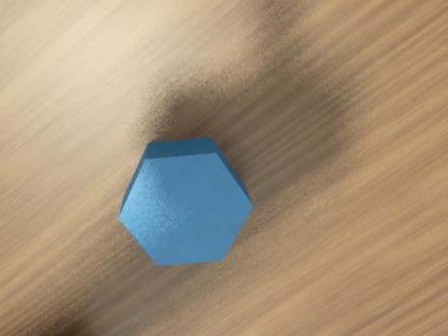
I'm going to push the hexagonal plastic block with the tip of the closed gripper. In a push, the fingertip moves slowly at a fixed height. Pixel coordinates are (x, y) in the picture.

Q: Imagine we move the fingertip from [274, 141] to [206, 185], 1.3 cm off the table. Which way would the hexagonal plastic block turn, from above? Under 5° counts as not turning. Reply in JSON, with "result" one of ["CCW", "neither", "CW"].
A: {"result": "neither"}
